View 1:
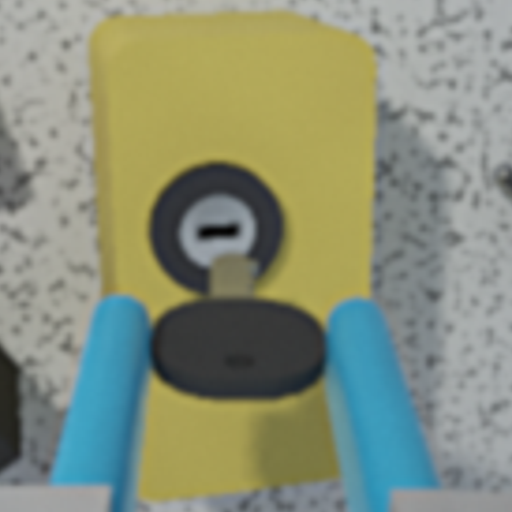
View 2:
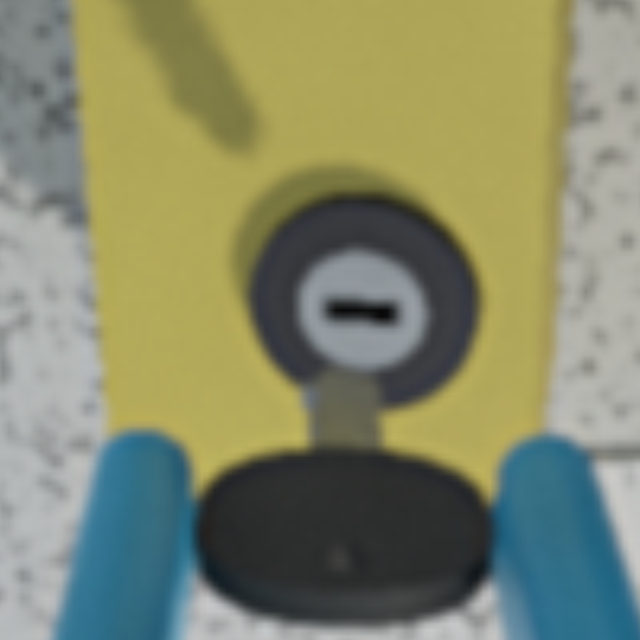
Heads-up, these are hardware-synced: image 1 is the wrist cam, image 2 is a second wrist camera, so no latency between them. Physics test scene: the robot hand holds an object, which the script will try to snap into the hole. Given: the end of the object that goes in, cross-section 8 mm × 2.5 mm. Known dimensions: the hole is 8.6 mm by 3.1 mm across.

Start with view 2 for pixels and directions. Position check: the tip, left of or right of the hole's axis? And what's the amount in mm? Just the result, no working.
Right, 0.2 mm

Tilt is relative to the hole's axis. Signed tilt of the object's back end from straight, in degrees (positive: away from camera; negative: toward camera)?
-8.1°

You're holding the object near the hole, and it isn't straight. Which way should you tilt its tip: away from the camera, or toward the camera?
toward

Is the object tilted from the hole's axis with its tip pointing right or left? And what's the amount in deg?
Left, 9.2 degrees

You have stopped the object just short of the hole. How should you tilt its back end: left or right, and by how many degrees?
Left, 9.2°
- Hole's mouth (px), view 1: (218, 231)
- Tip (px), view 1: (234, 257)
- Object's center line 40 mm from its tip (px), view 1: (239, 374)
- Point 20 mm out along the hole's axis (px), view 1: (241, 266)
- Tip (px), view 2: (337, 379)
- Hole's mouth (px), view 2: (361, 311)
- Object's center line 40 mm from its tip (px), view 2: (345, 582)
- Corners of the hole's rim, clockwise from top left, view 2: (323, 295), (400, 301), (400, 326), (323, 320)
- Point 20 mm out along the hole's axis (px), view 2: (328, 400)
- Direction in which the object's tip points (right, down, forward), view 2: [-0.01, -0.38, 0.92]
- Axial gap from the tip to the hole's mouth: 15.5 mm
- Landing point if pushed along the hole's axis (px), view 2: (363, 311)
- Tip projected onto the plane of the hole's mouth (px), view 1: (217, 231)
